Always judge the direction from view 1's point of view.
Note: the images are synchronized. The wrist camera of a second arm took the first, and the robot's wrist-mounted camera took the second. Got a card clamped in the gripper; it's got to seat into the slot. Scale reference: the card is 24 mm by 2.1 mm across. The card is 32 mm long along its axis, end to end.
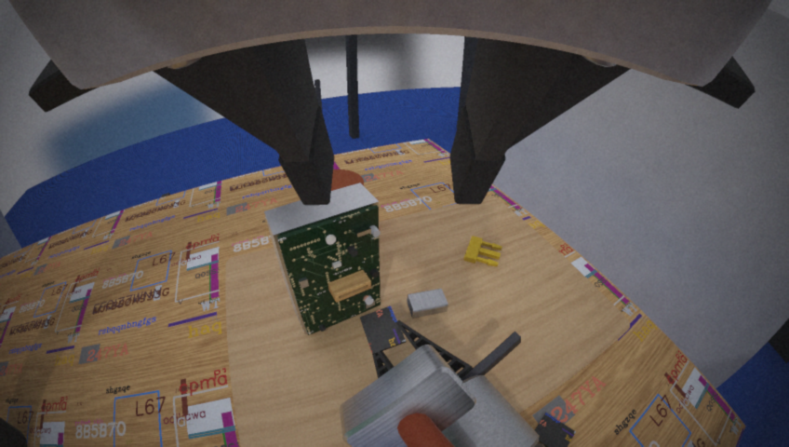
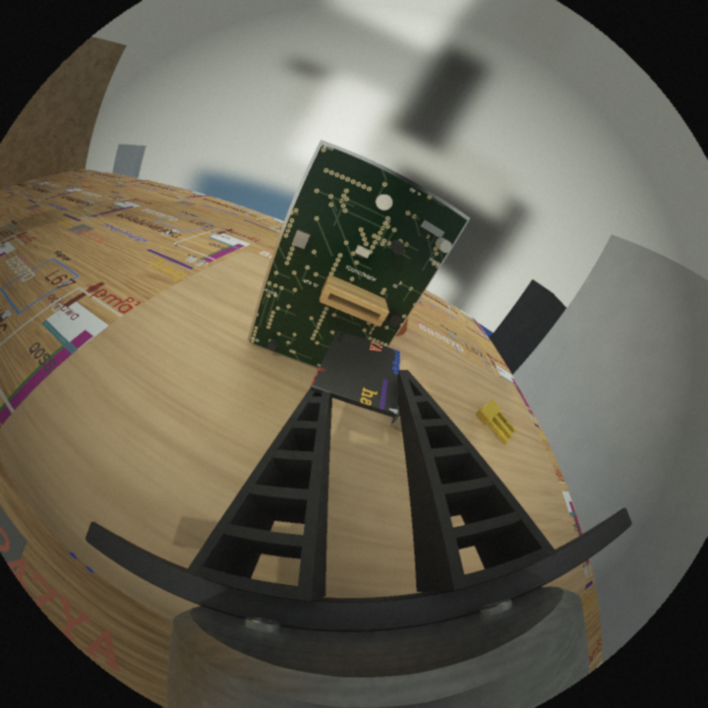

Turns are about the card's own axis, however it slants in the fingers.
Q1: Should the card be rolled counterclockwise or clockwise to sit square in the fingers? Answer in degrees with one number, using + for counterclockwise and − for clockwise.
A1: 15

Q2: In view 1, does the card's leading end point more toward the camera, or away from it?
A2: Away
